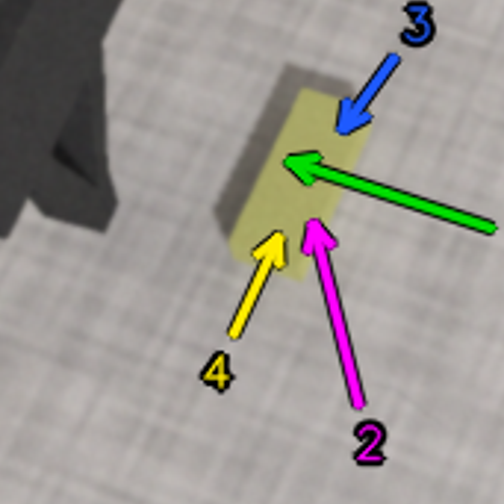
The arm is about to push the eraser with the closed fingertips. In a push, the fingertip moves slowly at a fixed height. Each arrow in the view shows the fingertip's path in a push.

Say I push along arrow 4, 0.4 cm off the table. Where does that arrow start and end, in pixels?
From (233, 333) to (278, 237)

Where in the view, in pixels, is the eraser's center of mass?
(302, 183)

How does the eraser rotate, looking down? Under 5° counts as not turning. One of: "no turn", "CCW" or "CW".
no turn
